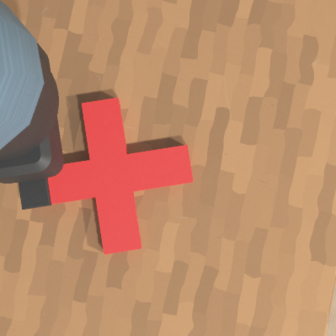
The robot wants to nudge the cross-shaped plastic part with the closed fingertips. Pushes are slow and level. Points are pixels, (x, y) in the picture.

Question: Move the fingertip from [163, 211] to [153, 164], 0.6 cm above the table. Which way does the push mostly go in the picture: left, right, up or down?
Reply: up

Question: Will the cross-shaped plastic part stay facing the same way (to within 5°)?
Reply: No
